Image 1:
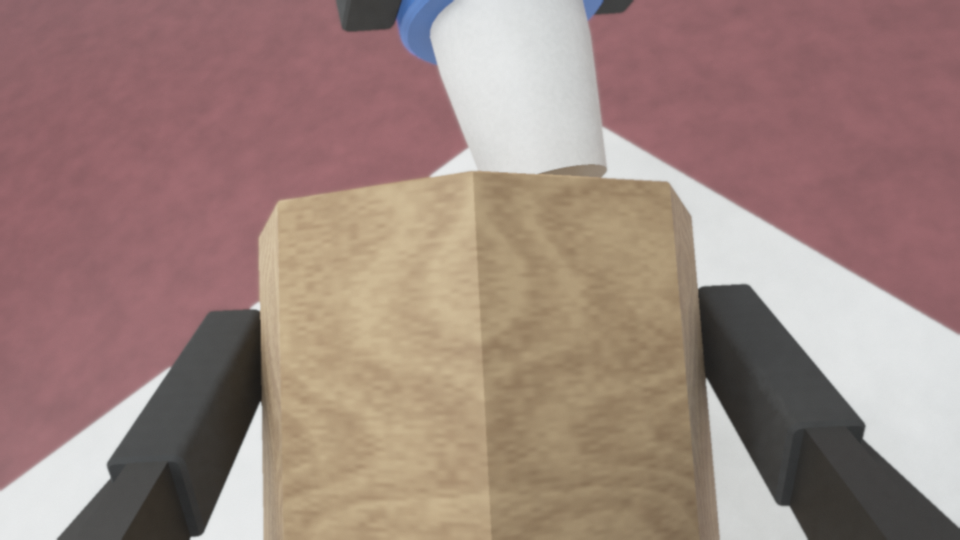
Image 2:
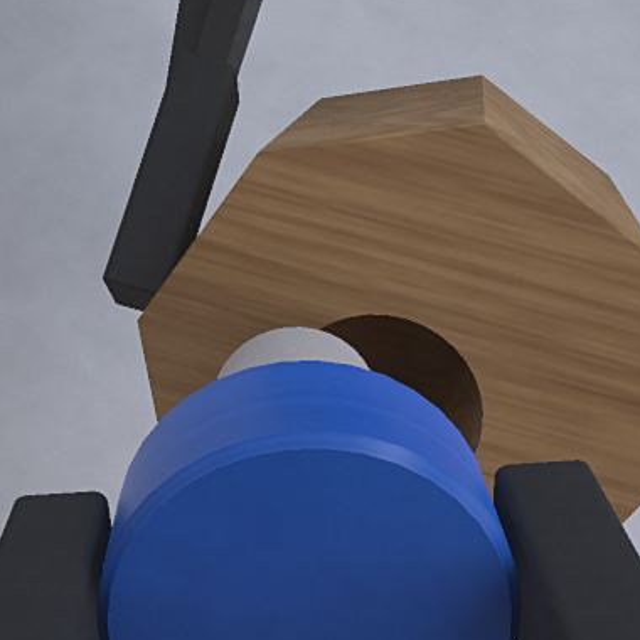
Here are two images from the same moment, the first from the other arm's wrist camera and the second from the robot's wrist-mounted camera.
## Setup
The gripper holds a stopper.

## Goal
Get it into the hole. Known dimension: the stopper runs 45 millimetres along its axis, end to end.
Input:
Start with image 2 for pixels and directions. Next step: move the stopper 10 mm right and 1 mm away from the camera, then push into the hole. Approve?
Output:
No. Tilt the stopper's back end 10° left, pivoting on its tip. Then make that move, and slide it straight in.
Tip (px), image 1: [548, 185]
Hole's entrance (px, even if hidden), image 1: [489, 228]
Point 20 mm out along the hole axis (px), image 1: [483, 106]
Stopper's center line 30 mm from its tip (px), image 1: [503, 12]
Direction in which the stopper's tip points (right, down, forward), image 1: [0.23, 0.96, -0.13]
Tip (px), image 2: [294, 404]
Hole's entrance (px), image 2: [376, 415]
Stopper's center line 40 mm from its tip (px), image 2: [307, 595]
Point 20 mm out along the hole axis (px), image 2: [361, 483]
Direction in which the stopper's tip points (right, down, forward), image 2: [-0.01, -0.41, 0.91]
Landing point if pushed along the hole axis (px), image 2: [302, 386]
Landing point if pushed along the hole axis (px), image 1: [550, 224]
